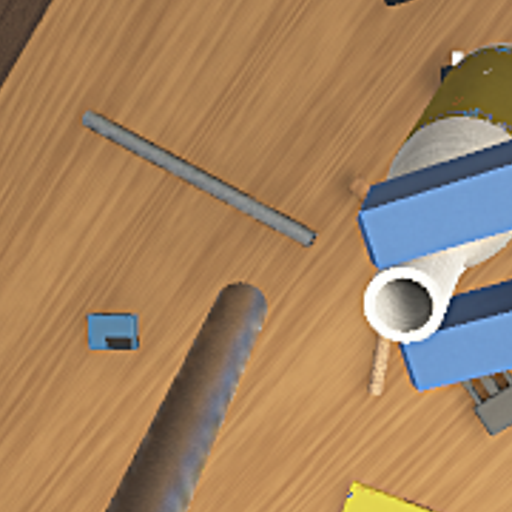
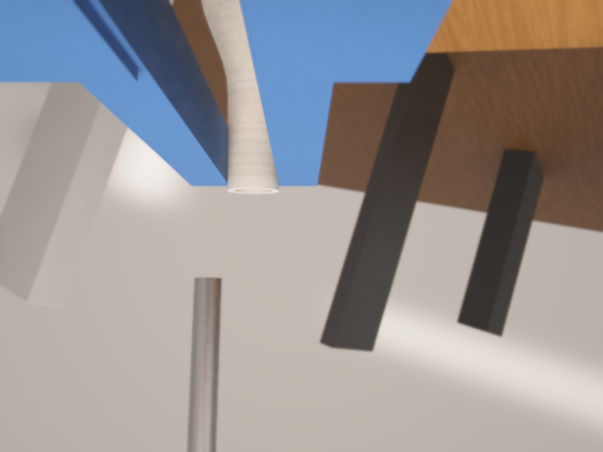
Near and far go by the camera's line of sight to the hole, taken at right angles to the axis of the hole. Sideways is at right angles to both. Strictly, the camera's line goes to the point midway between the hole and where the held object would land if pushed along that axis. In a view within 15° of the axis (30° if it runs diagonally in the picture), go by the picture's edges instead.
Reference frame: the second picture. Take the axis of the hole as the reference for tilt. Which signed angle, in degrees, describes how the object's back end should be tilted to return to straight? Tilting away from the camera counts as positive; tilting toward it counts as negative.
+8°

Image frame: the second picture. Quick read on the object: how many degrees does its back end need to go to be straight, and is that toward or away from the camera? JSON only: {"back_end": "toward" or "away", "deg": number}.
{"back_end": "away", "deg": 8}

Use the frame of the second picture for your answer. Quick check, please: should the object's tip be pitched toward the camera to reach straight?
Yes

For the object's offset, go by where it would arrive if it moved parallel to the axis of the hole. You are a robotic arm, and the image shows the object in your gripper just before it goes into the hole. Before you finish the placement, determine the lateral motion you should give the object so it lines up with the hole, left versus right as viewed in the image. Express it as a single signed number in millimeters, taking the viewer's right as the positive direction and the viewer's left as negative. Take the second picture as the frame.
+15.1 mm

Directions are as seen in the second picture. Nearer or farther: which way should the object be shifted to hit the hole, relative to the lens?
Nearer

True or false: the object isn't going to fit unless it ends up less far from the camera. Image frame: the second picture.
True

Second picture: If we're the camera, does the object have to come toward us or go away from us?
toward us
